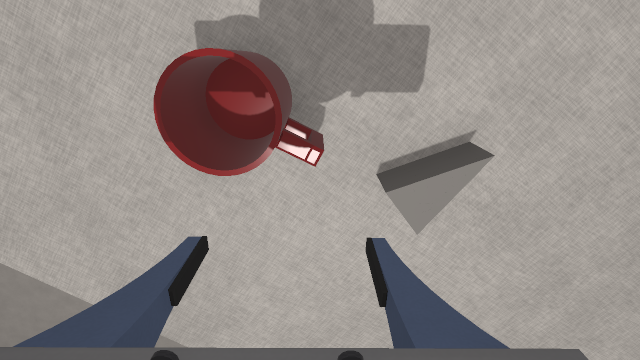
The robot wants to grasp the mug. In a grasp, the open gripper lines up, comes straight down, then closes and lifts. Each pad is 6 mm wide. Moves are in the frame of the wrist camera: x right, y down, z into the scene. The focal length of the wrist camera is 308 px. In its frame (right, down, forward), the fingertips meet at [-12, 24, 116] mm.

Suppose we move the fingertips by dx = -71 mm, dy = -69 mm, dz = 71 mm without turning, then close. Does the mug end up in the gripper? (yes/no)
yes

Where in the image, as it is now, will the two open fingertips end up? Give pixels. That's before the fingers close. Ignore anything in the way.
[133, 105] and [231, 106]

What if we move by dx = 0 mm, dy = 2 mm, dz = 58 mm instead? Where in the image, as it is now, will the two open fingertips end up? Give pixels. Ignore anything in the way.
[245, 224] and [350, 225]

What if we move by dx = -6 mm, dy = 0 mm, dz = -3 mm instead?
[188, 244] and [349, 245]

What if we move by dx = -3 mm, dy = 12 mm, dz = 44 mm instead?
[233, 247] and [348, 248]
